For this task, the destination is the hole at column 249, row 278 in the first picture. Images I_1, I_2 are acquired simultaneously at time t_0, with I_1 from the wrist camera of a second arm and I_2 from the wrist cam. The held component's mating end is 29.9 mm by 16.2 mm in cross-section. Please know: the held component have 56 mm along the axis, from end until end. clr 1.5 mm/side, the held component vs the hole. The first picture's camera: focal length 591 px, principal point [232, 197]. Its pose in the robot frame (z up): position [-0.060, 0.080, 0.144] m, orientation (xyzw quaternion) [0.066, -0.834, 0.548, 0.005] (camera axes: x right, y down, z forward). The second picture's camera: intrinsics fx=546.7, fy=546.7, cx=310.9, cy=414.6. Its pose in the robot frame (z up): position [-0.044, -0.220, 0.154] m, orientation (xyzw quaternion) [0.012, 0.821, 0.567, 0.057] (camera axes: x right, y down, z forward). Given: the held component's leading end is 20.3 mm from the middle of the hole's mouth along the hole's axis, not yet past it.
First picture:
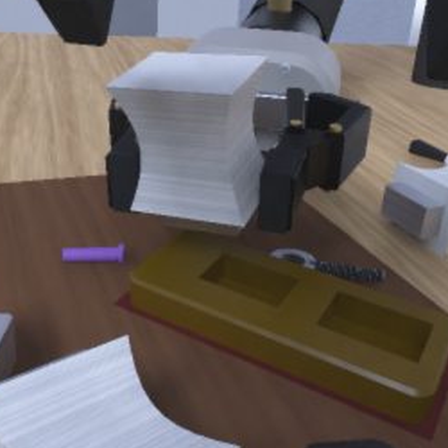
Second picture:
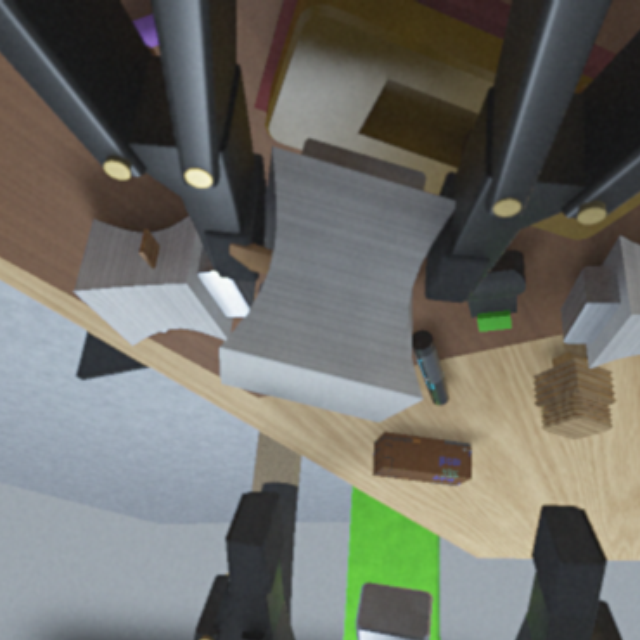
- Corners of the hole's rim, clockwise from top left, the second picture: [387, 78], [503, 123], [461, 170], [357, 133]
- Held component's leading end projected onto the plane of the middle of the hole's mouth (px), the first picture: [207, 264]
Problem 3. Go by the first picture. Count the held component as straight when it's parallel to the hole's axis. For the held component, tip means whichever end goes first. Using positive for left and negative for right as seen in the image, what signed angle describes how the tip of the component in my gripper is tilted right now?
-6.6°
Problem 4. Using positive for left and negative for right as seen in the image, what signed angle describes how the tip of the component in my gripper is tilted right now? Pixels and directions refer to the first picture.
-6.6°
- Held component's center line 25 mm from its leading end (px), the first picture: [200, 158]
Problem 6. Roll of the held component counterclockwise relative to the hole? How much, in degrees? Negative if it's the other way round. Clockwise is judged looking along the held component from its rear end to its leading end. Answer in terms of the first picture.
8.4
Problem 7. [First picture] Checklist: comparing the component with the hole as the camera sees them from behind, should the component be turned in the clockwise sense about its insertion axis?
Yes
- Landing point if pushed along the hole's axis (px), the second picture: [366, 107]
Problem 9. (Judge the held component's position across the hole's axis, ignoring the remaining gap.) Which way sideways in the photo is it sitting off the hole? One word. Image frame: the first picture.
left
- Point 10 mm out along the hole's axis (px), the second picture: [425, 160]
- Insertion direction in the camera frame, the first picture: [-0.03, 0.88, 0.48]
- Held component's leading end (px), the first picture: [208, 219]
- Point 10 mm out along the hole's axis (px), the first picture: [250, 256]
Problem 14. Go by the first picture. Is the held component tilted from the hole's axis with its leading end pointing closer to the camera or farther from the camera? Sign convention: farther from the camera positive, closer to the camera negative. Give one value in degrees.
2.9
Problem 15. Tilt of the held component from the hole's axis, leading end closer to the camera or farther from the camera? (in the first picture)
Farther
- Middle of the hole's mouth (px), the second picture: [428, 128]
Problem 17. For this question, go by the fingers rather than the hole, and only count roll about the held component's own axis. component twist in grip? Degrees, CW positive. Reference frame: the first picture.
+9.3°
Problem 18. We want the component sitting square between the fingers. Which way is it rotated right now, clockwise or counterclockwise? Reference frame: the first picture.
Right now it's rotated clockwise, by 9.3°.
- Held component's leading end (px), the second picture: [359, 174]
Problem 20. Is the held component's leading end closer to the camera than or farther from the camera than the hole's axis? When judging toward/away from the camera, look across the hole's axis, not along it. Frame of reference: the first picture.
Farther
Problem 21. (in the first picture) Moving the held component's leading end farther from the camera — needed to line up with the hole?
No
